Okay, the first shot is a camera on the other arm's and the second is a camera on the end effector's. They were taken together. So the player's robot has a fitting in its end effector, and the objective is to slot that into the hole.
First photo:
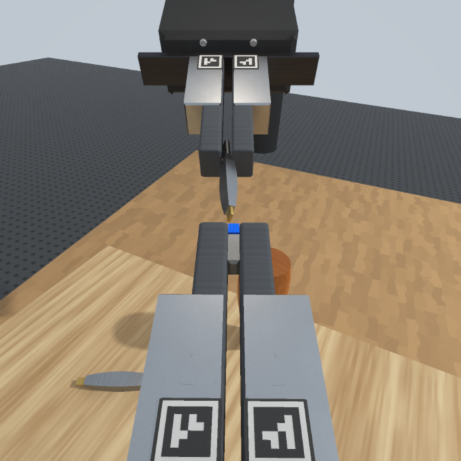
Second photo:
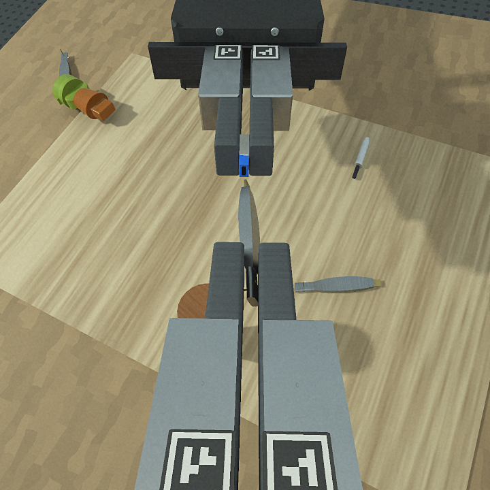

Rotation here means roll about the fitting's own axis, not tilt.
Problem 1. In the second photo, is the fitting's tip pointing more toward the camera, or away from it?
away

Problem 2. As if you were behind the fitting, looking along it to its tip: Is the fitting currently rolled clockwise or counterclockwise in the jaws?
counterclockwise
